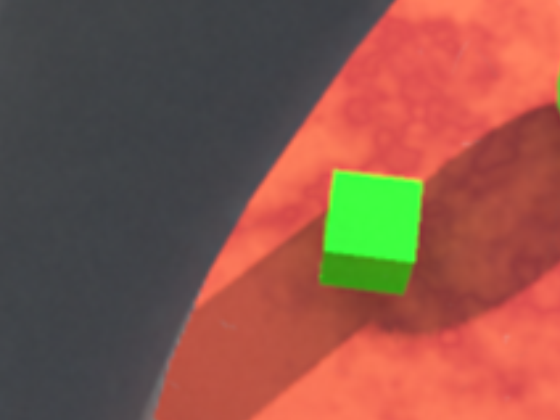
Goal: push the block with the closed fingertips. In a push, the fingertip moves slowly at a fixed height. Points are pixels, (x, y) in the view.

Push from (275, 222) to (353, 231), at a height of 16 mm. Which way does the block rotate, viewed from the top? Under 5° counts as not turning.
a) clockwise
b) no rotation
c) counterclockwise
b
